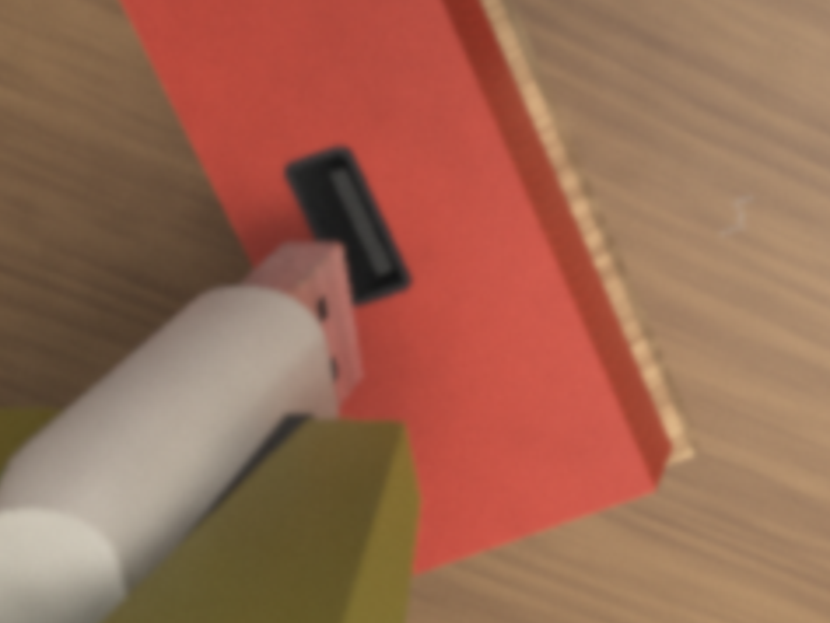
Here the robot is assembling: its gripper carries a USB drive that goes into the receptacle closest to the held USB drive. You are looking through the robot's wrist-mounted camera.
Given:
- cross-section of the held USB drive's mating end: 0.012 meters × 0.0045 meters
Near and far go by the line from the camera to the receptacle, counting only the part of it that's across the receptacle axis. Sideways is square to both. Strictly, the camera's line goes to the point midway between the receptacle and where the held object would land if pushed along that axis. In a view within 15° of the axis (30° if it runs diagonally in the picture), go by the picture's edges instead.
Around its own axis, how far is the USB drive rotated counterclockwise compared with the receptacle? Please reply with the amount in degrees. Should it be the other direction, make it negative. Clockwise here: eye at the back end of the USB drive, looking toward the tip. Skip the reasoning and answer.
-20
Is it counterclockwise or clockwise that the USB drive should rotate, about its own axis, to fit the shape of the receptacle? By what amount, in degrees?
20° counterclockwise
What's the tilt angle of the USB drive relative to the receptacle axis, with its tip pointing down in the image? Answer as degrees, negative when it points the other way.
-7
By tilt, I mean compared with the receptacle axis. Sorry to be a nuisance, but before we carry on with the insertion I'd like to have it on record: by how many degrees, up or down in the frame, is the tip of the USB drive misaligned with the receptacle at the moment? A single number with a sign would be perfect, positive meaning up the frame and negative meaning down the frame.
+7°
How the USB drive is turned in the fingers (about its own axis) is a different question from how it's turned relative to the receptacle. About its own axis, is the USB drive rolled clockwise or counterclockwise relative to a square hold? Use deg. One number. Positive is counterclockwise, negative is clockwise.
0
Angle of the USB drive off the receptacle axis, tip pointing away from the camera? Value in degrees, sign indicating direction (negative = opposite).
-7
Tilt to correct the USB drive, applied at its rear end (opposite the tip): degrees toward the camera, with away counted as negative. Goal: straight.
7°
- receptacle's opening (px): (348, 227)
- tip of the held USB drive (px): (325, 311)
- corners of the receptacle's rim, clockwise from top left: (291, 170), (344, 152), (405, 282), (353, 300)
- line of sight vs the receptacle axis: 21°
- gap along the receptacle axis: 12 mm
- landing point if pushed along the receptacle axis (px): (372, 279)
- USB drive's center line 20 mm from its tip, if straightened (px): (223, 377)
